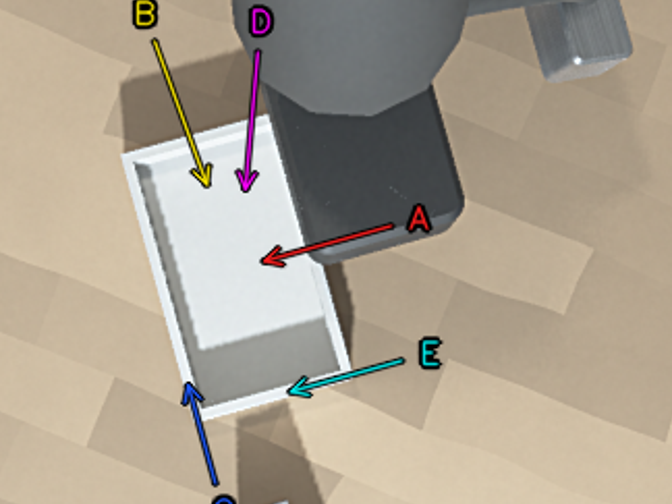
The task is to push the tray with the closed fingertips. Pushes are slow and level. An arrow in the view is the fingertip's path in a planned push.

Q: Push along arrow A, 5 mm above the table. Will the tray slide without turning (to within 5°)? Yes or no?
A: Yes
